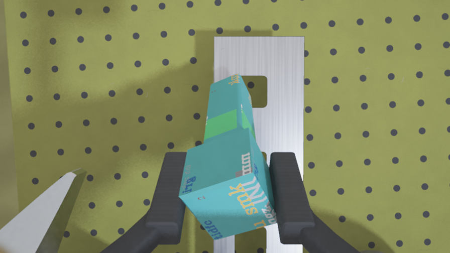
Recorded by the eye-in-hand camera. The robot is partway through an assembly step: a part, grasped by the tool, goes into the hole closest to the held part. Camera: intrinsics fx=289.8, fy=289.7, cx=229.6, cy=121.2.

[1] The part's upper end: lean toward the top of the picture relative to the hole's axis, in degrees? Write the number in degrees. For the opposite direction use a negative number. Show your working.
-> Tip at [230, 92]
50 mm back along its center line: [231, 158]
If it were straight, that would be at [229, 79]
The difference has a component of 79.8 px toward the bottom of the picture
At about 2.92 px/mm, that's 79.8 / 2.92 = 27.3 mm
Its upper end leans asin(27.3 / 50) = 33° that way, so its tip points toward the top of the picture
So: -33

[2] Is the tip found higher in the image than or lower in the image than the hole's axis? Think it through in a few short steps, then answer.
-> Tip at [230, 92], hole at [251, 91]
Gap along the axis ≈ 11.6 mm
Pushed straight in, it lands at [231, 94]
Its miss has a component of 2.2 px toward the bottom of the picture
Scale that way ≈ 1.85 px/mm
Offset = 2.2 / 1.85 = 1.2 mm
So: lower

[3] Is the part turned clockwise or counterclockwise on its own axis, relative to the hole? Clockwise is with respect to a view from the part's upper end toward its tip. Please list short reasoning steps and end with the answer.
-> Across its tip, its midline runs from [216, 98] to [245, 86]
Matched to the hole, that would run from [214, 92] to [247, 92]
So it's rolled about 24° counterclockwise
So: counterclockwise

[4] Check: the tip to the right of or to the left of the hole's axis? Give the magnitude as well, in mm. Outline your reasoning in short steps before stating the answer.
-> Tip at [230, 92], hole at [251, 91]
Gap along the axis ≈ 11.6 mm
Pushed straight in, it lands at [231, 94]
Its miss has a component of 20.2 px left
Scale that way ≈ 1.85 px/mm
Offset = 20.2 / 1.85 = 10.9 mm
So: left, 10.9 mm

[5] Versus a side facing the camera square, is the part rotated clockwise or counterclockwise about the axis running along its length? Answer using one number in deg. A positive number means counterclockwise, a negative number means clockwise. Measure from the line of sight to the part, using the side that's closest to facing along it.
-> 24

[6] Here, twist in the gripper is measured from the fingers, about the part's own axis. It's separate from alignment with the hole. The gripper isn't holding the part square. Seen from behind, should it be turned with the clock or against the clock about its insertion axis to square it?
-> It should be turned with the clock.

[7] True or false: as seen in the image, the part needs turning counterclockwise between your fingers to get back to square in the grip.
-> False

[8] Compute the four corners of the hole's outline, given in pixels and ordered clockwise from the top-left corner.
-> [235, 75], [267, 75], [267, 107], [235, 107]

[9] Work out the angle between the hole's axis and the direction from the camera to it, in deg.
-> 6 degrees

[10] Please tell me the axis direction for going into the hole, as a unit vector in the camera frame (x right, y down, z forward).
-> [0.01, -0.02, 1.00]

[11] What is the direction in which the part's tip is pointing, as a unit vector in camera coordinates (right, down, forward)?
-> [0.00, -0.56, 0.83]

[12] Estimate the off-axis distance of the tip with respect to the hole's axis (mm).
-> 11.0 mm
